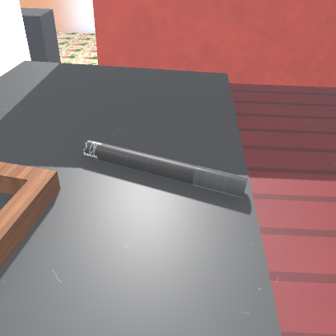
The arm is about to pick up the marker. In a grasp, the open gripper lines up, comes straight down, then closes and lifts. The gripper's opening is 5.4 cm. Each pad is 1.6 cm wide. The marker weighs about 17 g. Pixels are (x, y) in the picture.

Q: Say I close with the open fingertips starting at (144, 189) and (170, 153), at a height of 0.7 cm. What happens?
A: It's held firmly, and lifts cleanly.
